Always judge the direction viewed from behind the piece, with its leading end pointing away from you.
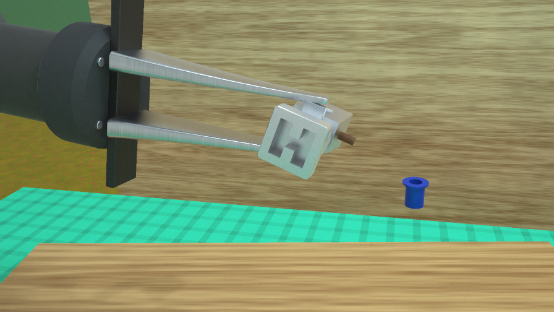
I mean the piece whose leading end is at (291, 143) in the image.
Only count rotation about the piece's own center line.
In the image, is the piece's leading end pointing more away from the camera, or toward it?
toward

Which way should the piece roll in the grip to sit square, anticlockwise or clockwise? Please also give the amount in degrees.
clockwise, 13.5°
